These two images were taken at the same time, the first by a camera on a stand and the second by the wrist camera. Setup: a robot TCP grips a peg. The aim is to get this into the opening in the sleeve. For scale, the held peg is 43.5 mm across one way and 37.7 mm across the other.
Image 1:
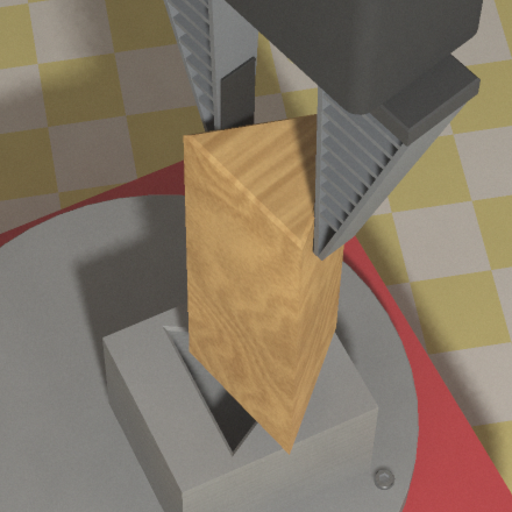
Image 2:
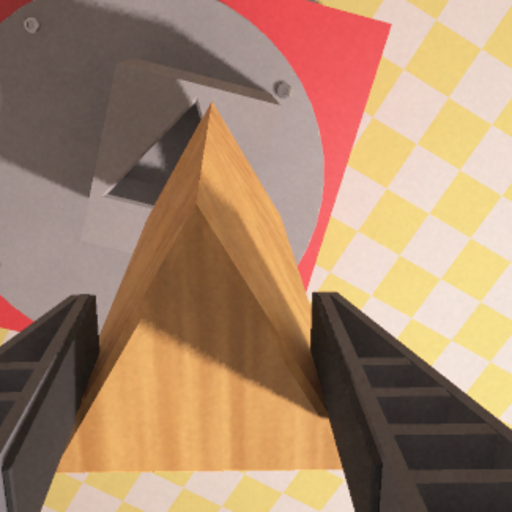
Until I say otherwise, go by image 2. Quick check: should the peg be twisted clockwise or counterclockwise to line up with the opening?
clockwise

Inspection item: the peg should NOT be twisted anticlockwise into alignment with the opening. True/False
True

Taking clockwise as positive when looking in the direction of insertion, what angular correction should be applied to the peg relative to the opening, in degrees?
15°

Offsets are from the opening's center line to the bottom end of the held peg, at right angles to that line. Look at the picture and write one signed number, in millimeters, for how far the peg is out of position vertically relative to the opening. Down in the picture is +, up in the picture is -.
-2 mm

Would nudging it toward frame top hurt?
Yes

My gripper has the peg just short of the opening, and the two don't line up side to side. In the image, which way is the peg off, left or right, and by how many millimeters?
Right, 12 mm
